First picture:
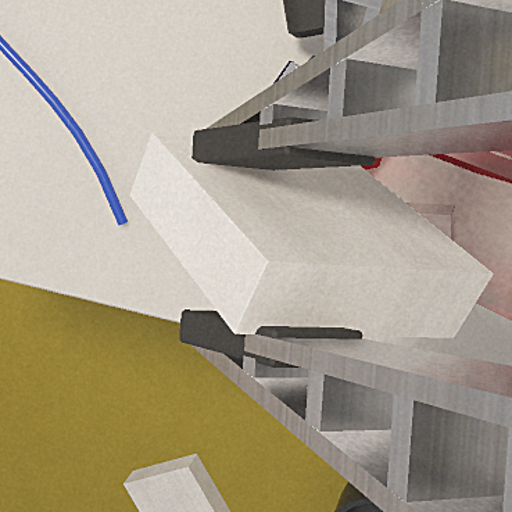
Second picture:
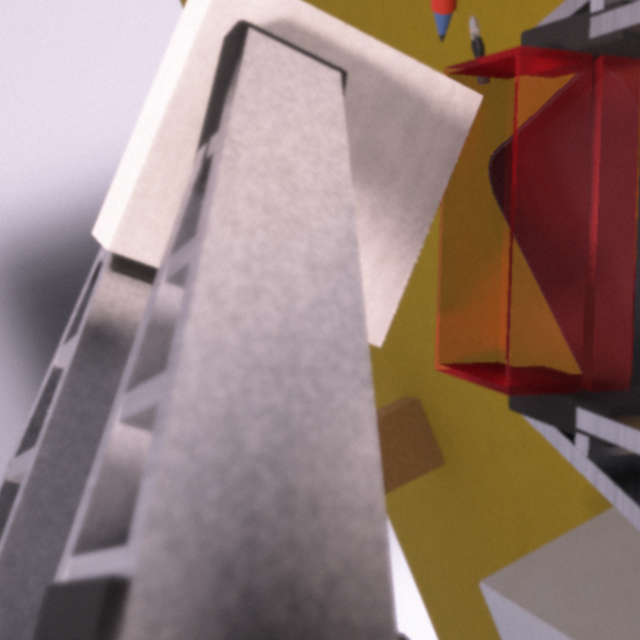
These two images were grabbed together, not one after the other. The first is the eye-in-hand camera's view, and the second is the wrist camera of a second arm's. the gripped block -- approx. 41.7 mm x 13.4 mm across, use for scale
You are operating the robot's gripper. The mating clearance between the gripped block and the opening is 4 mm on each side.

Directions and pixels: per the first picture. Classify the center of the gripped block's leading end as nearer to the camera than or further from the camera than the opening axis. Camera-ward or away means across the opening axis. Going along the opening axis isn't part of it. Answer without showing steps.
further
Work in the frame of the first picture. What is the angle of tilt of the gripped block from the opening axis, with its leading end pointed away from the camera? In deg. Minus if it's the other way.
-12.3
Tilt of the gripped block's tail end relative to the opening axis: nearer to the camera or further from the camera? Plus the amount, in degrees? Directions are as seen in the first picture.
12.3° further
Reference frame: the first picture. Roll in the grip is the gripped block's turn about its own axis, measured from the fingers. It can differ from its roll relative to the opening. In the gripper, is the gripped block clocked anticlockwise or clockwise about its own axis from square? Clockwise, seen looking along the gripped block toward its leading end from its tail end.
clockwise
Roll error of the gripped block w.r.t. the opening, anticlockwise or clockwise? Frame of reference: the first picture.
clockwise
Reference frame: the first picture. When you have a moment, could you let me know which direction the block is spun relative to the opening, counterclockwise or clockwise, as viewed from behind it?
Clockwise
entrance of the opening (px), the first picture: (429, 215)
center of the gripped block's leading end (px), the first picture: (395, 238)
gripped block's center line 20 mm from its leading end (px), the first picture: (308, 232)
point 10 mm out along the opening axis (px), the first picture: (401, 223)
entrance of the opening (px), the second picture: (474, 219)
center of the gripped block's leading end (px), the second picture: (412, 215)
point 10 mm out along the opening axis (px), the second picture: (418, 218)
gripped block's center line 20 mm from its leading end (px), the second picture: (306, 169)
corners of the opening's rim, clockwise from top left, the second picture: (447, 73), (515, 54), (504, 386), (438, 363)
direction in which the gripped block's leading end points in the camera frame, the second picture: [0.84, 0.35, 0.42]
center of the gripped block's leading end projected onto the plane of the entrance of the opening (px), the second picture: (463, 217)
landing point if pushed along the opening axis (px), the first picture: (422, 231)
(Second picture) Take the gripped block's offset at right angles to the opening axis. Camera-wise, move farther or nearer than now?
Nearer
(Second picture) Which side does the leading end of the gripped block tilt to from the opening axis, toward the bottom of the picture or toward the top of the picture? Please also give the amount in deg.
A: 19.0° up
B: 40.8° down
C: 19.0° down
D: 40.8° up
C
